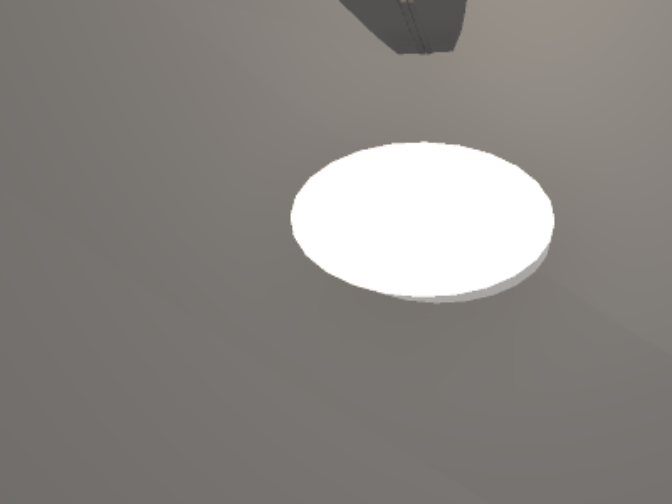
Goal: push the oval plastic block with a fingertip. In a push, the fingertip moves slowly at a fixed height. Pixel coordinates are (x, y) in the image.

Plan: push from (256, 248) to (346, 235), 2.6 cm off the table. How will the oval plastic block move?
It slides along with almost no turn.

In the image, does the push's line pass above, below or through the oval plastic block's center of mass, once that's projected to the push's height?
Through it

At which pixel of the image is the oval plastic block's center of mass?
(430, 228)

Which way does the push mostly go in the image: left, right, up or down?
right
